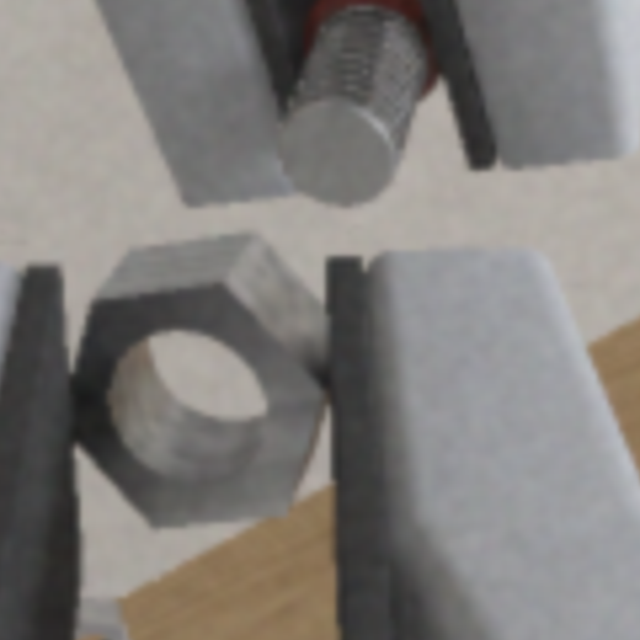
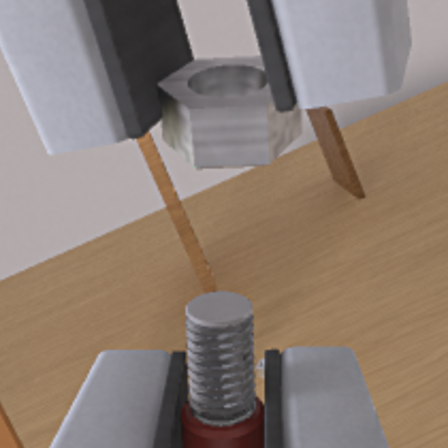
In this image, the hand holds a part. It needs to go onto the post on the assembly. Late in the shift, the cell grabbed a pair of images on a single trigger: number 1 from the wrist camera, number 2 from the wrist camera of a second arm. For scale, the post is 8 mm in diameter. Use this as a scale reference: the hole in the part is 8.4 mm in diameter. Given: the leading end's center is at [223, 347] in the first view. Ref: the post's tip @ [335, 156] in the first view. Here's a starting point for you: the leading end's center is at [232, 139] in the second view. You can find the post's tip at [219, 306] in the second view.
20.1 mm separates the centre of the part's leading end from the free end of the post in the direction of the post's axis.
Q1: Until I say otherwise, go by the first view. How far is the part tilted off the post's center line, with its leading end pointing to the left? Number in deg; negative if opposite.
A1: -4

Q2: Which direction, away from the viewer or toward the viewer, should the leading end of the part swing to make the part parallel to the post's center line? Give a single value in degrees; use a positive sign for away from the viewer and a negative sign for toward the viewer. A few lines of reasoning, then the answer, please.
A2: If it were straight, the part would be seen about 40° from end-on
It's seen about 31° from end-on
Its tail end leans 40 - 31 = 9° toward the viewer, so its leading end points away from the viewer
=> -9

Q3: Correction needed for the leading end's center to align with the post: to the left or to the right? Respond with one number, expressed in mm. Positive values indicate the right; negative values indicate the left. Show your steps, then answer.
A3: Leading end at [223, 347], post at [335, 156]
Gap along the axis ≈ 20.1 mm
Pushed straight on, it lands at [299, 150]
Its miss has a component of 35.5 px to the left
Scale that way ≈ 15.92 px/mm
Offset = 35.5 / 15.92 = 2.2 mm
=> 2.2
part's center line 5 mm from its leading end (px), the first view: [197, 391]
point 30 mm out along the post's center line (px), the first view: [219, 479]
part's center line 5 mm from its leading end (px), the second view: [229, 96]
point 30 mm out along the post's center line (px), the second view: [209, 46]
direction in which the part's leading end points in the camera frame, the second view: [0.04, 0.89, 0.45]
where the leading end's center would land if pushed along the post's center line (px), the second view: [238, 309]

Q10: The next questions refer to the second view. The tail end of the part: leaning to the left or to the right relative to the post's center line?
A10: left

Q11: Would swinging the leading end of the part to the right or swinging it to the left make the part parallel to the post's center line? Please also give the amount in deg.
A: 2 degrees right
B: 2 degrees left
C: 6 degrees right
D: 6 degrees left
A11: B
